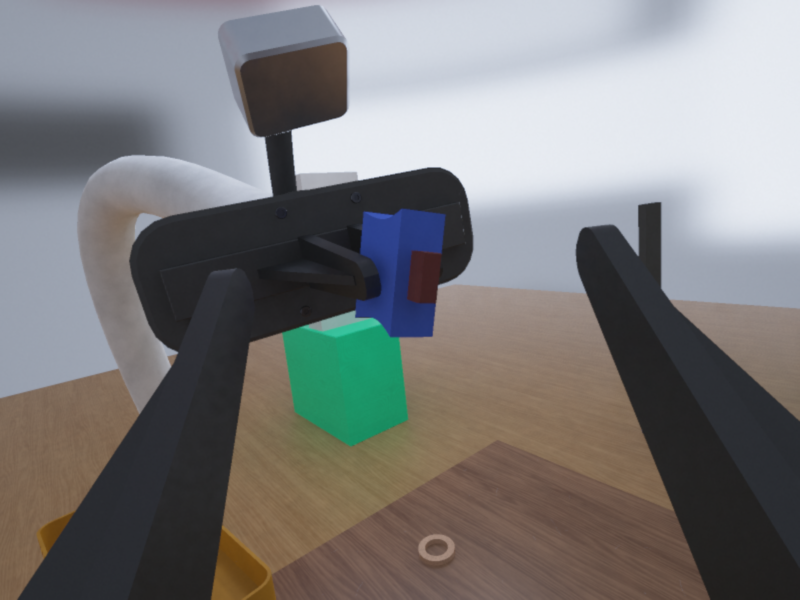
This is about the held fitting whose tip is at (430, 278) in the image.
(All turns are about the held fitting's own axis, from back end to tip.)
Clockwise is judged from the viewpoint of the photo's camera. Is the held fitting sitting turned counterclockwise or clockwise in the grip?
clockwise
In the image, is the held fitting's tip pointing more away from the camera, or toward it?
toward
